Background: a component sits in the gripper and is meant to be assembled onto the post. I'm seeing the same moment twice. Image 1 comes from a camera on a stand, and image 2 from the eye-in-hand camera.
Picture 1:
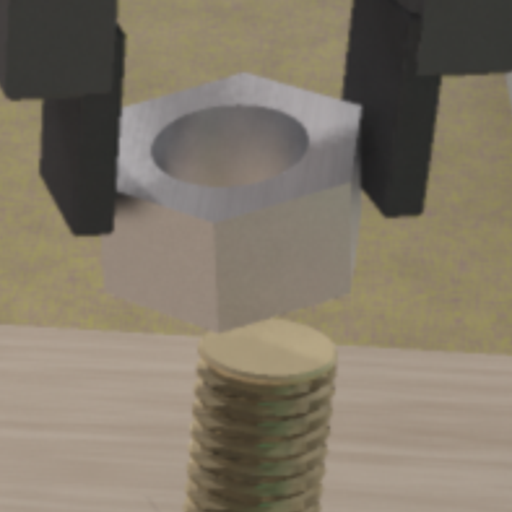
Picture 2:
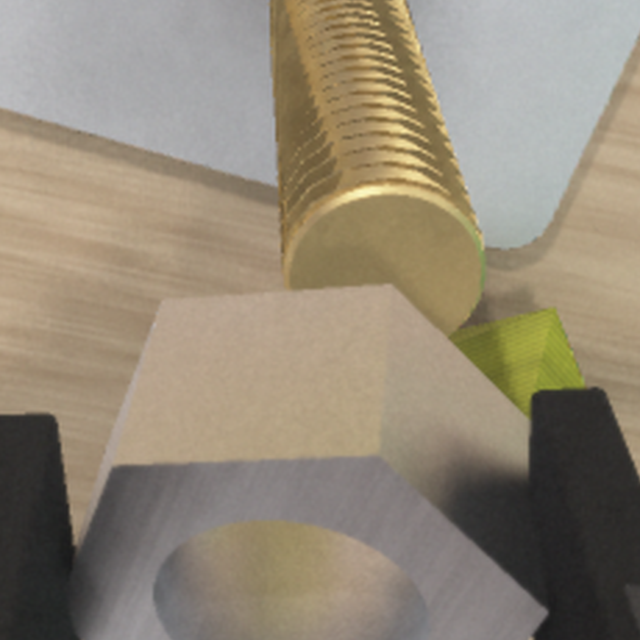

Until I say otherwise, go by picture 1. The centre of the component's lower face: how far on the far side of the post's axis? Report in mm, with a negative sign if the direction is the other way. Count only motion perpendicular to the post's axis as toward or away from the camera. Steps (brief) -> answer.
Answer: Picture 1: leading end at [233, 255], post at [268, 346]
Picture 2: leading end at [314, 435], post at [385, 277]
Let g be the gap along the axis, d the offset away from picture 1's camera, and s the offset to the right in picture 1
s ≈ -5.9 mm
In picture 1 it looks 11.6 mm out along the axis: 0.9 g + 0.43 d = 11.6
In picture 2 it looks 11.8 mm out along the axis: 0.56 g - 0.75 d + 0.36 s = 11.8
Solving: g = 16.0 mm, d = -6.6 mm
Final answer: -6.6
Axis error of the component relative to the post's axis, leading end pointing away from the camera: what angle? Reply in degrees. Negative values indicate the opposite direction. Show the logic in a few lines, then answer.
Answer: If it were straight, the component would be seen about 66° from end-on
It's seen about 57° from end-on
Its rear end leans 66 - 57 = 9° towards the camera, so its leading end points away from the camera
Final answer: 9
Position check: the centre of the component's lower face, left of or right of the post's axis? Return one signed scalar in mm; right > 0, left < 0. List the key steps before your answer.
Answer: Leading end at [233, 255], post at [268, 346]
Gap along the axis ≈ 16.1 mm
Pushed straight on, it lands at [223, 364]
Its miss has a component of 42.9 px left
Scale that way ≈ 7.32 px/mm
Offset = 42.9 / 7.32 = 5.9 mm
Final answer: -5.9
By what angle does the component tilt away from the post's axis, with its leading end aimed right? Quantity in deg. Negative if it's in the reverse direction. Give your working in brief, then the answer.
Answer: Leading end at [233, 255]
10 mm back along its center line: [231, 191]
If it were straight, that would be at [240, 185]
The difference has a component of 8.3 px left
At about 7.68 px/mm, that's 8.3 / 7.68 = 1.1 mm
Its rear end leans asin(1.1 / 10) = 6° that way, so its leading end points right
Final answer: 6
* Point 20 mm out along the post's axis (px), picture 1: [282, 211]
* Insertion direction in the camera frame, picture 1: [0.01, 0.84, 0.55]
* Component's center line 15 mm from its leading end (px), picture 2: [293, 591]
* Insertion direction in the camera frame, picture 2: [-0.01, -0.38, 0.93]
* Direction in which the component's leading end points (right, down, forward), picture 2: [0.14, -0.50, 0.86]
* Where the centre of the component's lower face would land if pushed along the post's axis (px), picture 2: [306, 321]
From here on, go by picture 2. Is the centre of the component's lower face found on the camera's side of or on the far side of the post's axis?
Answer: Far side
